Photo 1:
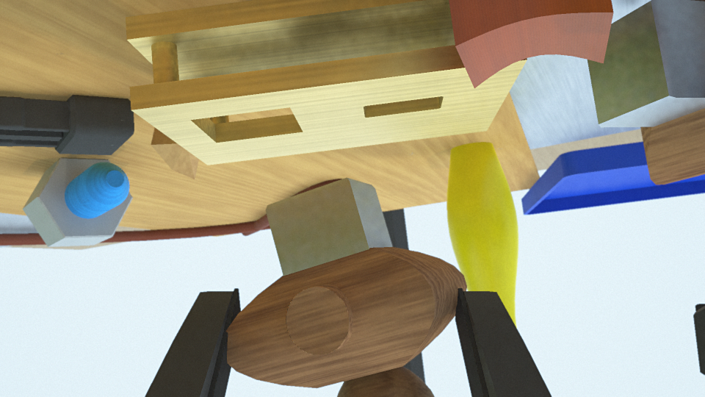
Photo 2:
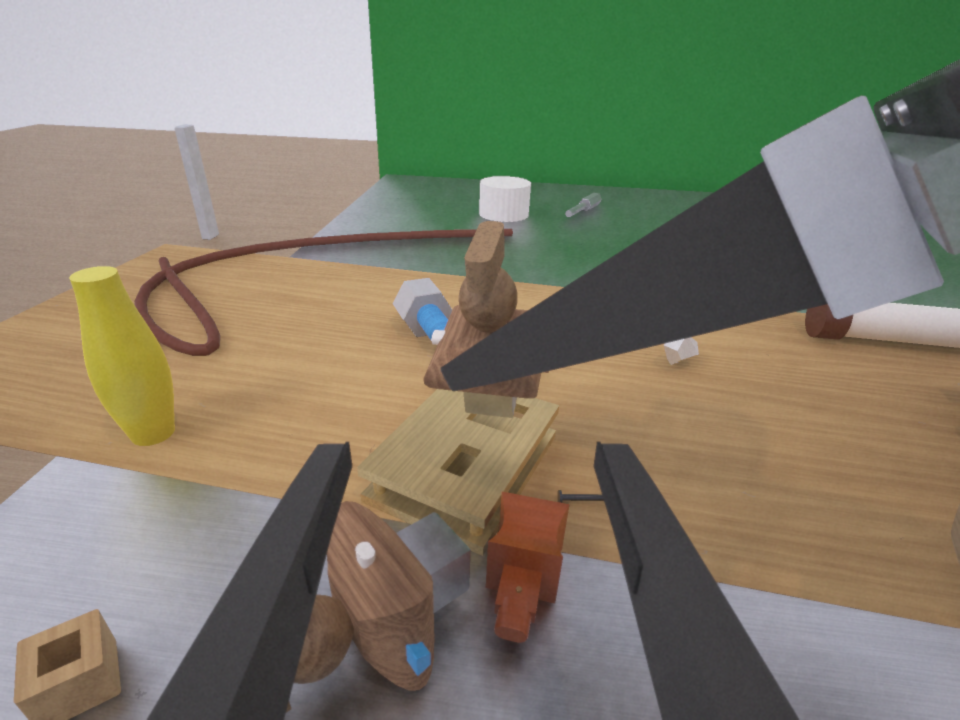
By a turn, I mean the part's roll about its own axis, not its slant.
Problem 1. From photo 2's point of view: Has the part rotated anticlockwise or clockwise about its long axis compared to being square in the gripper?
anticlockwise

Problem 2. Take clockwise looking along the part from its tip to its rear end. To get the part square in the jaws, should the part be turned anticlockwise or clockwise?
anticlockwise
